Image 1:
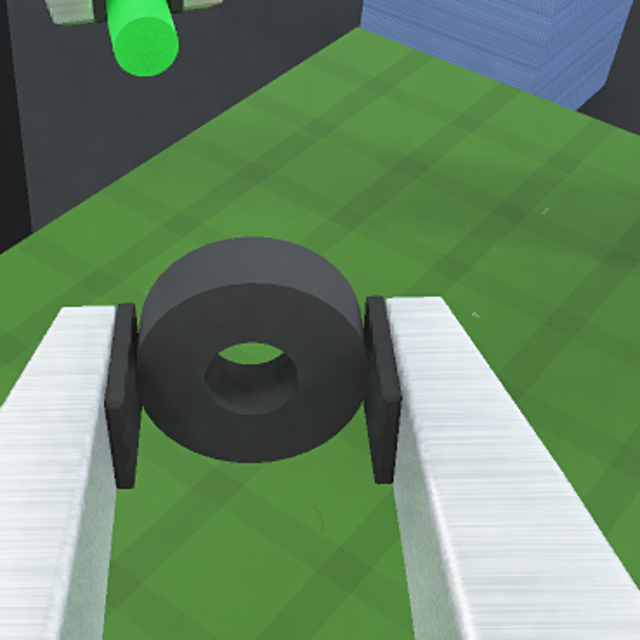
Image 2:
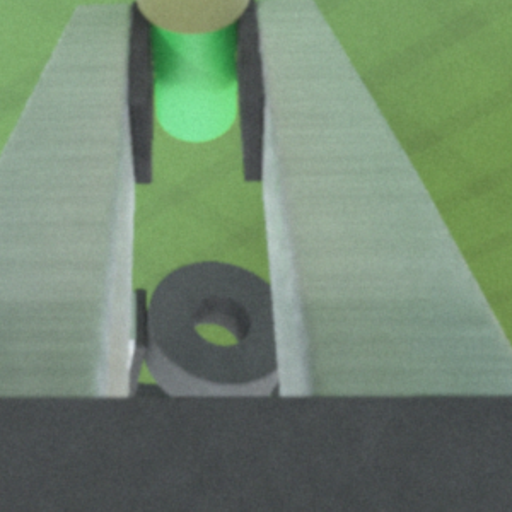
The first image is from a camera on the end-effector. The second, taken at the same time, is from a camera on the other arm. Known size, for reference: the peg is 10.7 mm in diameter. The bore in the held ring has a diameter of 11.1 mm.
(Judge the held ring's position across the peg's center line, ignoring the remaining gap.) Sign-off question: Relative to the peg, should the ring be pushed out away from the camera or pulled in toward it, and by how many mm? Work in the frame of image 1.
In toward the camera, 2 mm

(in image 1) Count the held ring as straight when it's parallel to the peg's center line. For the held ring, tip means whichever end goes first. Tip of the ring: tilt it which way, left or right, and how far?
9° to the left

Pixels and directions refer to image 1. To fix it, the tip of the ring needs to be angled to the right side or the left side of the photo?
It needs to be angled to the left side.

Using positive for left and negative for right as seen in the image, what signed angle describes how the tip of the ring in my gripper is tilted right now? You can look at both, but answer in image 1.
-9°

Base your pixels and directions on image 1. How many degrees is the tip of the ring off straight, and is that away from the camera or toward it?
10°, away from the camera

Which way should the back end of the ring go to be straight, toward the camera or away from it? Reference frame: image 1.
Away from the camera, by 10°.

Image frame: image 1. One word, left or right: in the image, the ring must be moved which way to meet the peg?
left
